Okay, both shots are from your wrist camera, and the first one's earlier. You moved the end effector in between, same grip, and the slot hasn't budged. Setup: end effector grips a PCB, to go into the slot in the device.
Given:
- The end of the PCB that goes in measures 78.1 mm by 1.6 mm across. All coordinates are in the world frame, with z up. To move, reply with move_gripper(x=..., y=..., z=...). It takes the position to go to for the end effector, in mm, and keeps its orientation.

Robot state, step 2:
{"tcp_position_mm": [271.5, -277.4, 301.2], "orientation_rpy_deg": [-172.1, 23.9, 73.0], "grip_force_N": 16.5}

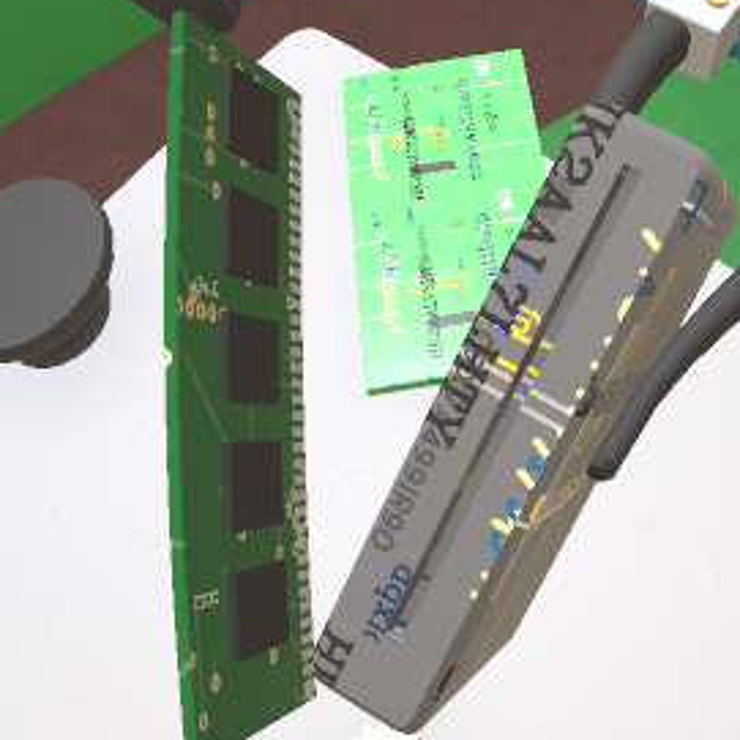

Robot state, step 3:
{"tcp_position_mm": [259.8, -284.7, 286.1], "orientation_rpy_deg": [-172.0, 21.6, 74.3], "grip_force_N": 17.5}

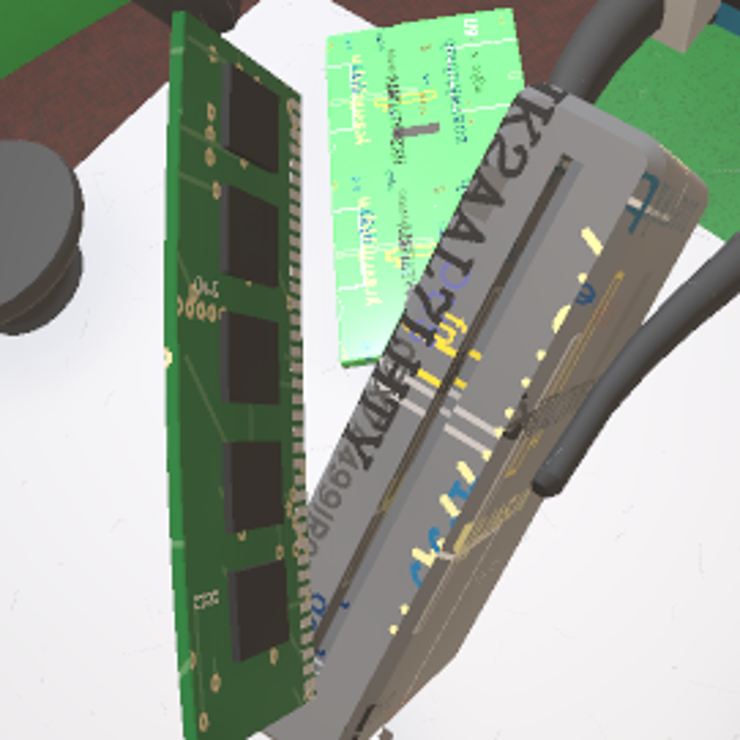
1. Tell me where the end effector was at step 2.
[271.5, -277.4, 301.2]
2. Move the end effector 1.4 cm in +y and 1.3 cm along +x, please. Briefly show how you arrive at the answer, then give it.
Now at [259.8, -284.7, 286.1]
Move by [13.0, 14.0, 0.0]
x: 259.8 + 13.0 = 272.8
y: -284.7 + 14.0 = -270.7
z: 286.1 + 0.0 = 286.1
So: move_gripper(x=272.8, y=-270.7, z=286.1)
